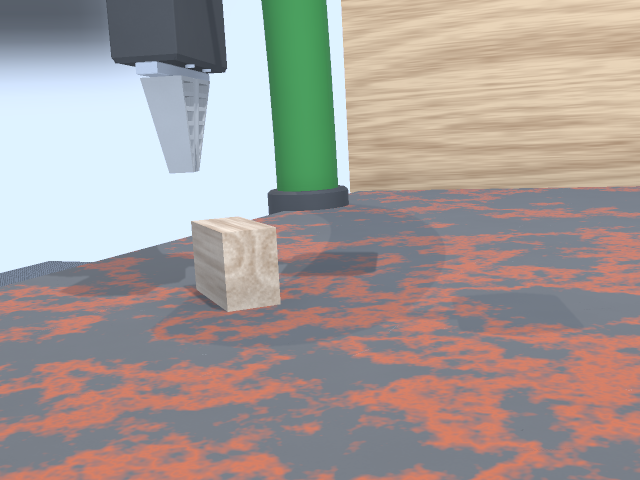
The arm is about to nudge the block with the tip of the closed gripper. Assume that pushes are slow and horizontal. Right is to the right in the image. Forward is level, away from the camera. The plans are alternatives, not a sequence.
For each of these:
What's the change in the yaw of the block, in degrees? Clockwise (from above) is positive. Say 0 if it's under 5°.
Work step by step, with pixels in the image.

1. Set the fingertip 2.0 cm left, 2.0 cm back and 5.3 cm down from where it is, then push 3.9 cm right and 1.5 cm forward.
Center of mass: (233, 260)
Path: (150, 272) to (224, 263)
Looking along the push, its line passes 3.0 cm left of the center of mass.
Pushing on the left turns it clockwise.
Answer: 33

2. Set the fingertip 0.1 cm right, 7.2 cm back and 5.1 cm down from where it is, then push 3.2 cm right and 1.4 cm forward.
Center of mass: (233, 260)
Path: (168, 287) to (237, 278)
Looking along the push, its line passes 2.4 cm right of the center of mass.
Pushing on the right turns it counterclockwise.
Answer: -36

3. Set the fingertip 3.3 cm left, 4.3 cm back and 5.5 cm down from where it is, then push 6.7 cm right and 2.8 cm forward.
Center of mass: (233, 260)
Path: (115, 287) to (249, 270)
Looking along the push, its line passes 1.5 cm left of the center of mass.
Pushing on the left turns it clockwise.
Answer: 30
